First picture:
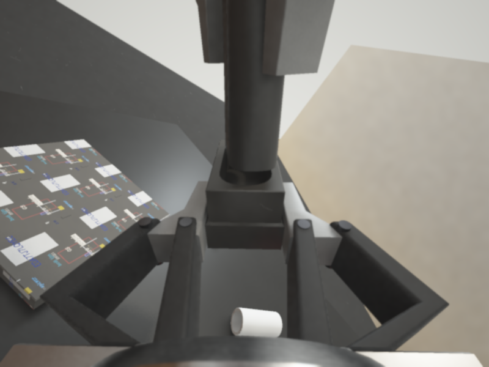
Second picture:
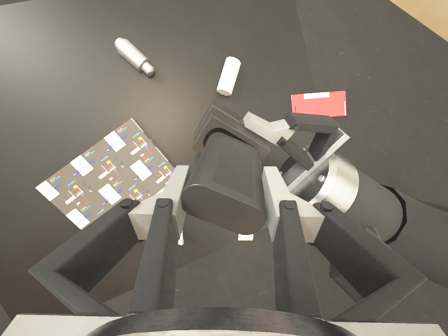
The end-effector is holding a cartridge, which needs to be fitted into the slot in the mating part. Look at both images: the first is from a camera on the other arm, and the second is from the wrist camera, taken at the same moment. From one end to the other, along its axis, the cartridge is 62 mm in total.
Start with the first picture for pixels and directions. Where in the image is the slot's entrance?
(245, 160)
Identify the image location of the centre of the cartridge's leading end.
(248, 154)
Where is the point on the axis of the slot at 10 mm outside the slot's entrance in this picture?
(246, 140)
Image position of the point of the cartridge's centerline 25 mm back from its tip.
(249, 96)
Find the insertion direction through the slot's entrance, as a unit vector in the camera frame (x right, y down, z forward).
[-0.01, 0.84, 0.55]
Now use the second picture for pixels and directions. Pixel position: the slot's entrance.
(231, 149)
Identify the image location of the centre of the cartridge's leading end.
(233, 151)
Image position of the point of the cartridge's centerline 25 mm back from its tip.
(230, 169)
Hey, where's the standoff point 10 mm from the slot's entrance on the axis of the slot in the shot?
(231, 156)
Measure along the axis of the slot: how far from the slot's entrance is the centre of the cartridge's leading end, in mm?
3 mm
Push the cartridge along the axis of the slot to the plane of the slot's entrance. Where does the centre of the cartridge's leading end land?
(233, 149)
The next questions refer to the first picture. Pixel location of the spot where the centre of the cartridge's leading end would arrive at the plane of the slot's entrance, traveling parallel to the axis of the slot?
(248, 161)
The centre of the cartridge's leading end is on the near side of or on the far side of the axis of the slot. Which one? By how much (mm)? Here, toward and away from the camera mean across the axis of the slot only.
1 mm to the near side
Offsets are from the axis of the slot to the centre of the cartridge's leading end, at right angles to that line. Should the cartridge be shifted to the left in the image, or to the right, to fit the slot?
It should be shifted to the left.
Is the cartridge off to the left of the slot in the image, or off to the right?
It's off to the right.
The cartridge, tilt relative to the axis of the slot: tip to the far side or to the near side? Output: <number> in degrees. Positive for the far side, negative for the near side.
-7
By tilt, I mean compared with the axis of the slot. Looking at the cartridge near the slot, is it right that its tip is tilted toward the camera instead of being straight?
Yes
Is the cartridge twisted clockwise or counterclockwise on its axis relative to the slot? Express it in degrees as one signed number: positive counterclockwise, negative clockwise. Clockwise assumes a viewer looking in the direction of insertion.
9
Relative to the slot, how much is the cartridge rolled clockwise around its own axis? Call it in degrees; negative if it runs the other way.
-9
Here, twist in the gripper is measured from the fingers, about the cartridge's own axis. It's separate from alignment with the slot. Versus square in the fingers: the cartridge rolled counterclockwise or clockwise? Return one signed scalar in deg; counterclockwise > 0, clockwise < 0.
-23
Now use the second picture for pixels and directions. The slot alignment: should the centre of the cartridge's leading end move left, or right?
Left
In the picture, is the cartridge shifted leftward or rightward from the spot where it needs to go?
It's shifted rightward.
